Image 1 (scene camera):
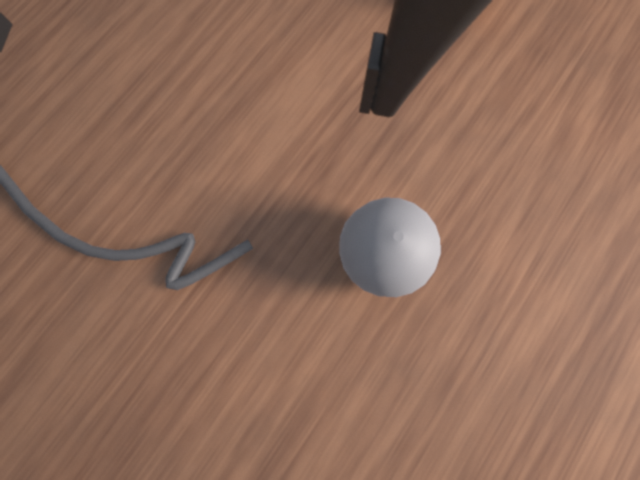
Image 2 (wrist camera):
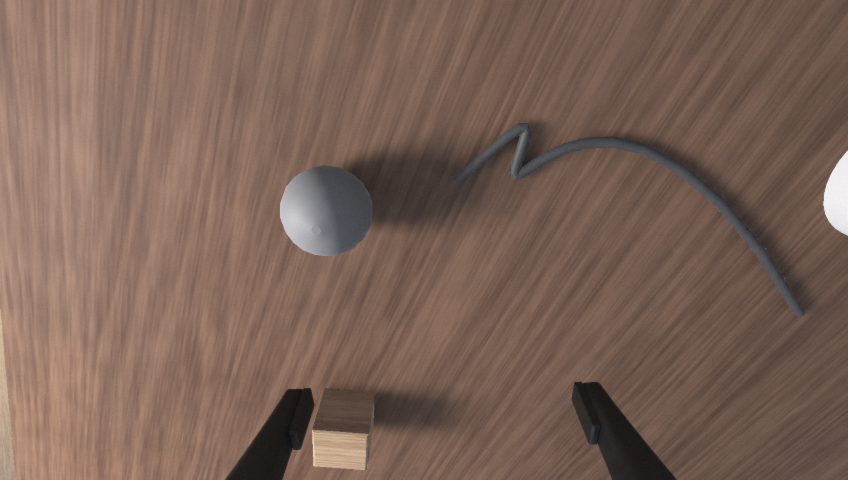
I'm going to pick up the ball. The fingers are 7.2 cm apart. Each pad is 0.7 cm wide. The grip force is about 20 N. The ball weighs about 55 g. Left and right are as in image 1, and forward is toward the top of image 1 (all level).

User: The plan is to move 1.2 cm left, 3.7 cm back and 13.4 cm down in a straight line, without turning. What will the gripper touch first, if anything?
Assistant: Nothing
